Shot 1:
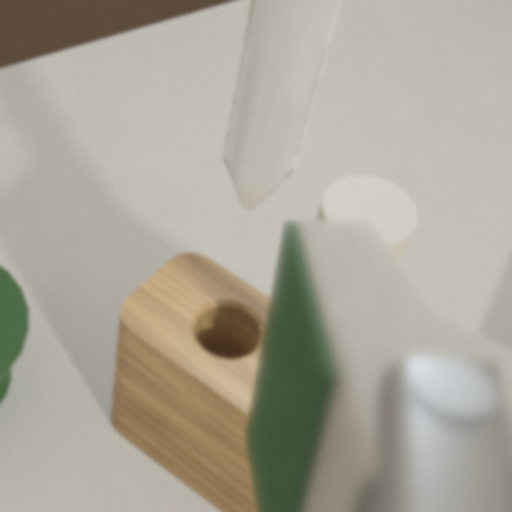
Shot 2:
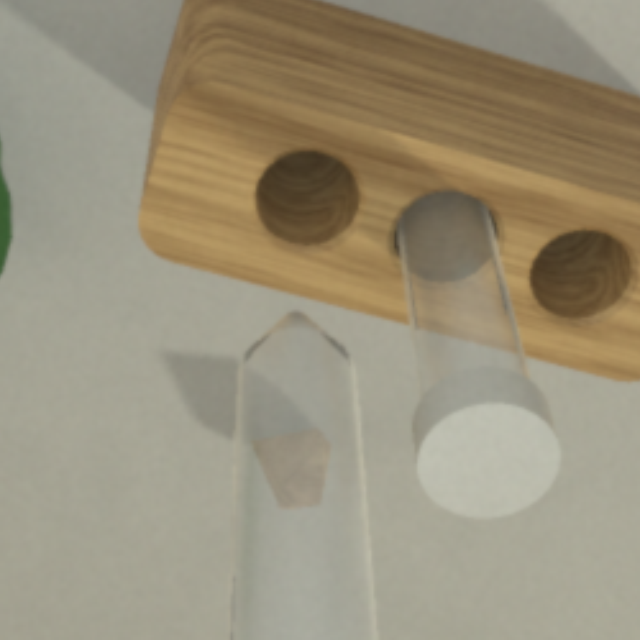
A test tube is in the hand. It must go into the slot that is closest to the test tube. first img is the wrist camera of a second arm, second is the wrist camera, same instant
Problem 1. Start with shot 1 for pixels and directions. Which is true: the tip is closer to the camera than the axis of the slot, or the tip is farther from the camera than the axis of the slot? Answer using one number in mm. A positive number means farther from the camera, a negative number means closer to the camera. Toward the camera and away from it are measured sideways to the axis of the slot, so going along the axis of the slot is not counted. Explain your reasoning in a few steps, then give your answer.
Shot 1: tip at [249, 203], slot at [228, 329]
Shot 2: tip at [295, 323], slot at [307, 202]
Let g be the gap along the axis, d the offset away from shot 1's camera, and s the offset to the right in shot 1
s ≈ -1.7 mm
In shot 1 it looks 25.4 mm out along the axis: 0.62 g + 0.79 d = 25.4
In shot 2 it looks 14.9 mm out along the axis: 0.46 g - 0.88 d - 0.1 s = 14.9
Solving: g = 37.4 mm, d = 2.8 mm
So: 2.8
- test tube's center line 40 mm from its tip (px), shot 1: [286, 37]
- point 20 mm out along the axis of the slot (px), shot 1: [241, 272]
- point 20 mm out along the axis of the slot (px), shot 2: [309, 269]
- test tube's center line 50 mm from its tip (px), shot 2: [301, 589]
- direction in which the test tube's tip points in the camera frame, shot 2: [-0.01, -0.56, 0.83]
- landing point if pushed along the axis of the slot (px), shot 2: [292, 187]
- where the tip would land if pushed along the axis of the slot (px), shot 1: [223, 318]
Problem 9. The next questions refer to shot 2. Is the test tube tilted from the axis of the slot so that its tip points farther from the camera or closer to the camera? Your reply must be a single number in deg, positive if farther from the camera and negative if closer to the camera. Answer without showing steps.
0
